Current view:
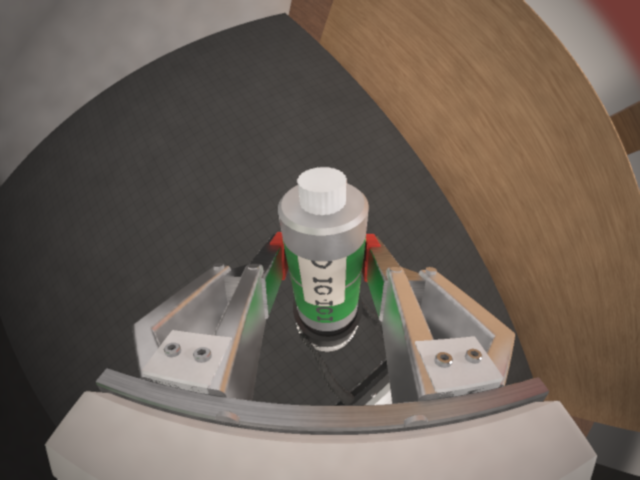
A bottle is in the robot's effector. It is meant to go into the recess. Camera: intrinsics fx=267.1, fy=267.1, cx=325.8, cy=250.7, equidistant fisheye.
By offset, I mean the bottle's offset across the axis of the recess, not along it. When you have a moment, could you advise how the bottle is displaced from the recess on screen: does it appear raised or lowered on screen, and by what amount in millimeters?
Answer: Lowered, 6.1 mm
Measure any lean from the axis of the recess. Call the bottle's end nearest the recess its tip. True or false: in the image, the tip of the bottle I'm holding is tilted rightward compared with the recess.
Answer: True
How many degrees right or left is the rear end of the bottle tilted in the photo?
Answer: 2° left.
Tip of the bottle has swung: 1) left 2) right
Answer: 2
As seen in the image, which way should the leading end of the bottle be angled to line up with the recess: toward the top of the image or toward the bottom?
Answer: top
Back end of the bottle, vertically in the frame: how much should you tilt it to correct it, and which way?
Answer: 16°, down
